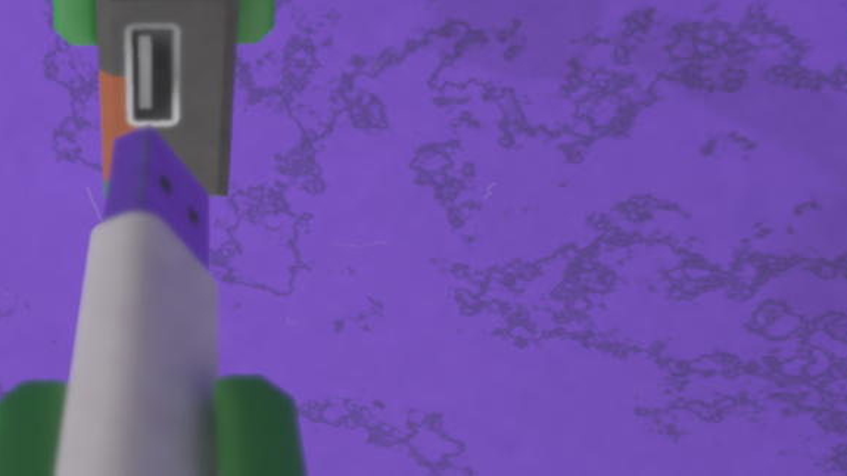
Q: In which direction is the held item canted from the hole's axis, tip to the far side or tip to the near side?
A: Near side

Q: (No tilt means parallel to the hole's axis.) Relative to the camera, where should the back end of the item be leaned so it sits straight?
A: Toward the camera

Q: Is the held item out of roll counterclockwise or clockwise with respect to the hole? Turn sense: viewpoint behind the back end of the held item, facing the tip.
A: Counterclockwise

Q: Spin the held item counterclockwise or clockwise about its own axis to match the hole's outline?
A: Clockwise

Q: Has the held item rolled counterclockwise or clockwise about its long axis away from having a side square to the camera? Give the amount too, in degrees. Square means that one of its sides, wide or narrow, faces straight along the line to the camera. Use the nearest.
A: Counterclockwise, 34 deg

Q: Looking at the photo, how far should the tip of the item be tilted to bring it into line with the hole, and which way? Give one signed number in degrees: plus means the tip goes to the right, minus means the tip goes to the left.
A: -4°

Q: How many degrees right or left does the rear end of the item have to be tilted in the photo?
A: 4° right.

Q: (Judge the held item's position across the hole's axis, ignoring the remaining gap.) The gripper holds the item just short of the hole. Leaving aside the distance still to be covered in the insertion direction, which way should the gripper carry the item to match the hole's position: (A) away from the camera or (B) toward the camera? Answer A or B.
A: B

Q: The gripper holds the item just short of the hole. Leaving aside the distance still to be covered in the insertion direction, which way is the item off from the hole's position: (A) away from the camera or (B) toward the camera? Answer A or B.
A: A
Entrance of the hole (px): [152, 76]
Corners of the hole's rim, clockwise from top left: [131, 28], [174, 28], [173, 120], [132, 121]
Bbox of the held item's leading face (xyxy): [112, 121, 210, 207]
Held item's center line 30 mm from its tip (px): [144, 450]
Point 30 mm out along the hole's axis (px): [157, 263]

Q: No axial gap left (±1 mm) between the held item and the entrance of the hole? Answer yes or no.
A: No
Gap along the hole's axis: 11.7 mm
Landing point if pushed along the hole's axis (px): [160, 105]
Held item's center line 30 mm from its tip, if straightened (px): [172, 417]
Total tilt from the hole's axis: 9 deg
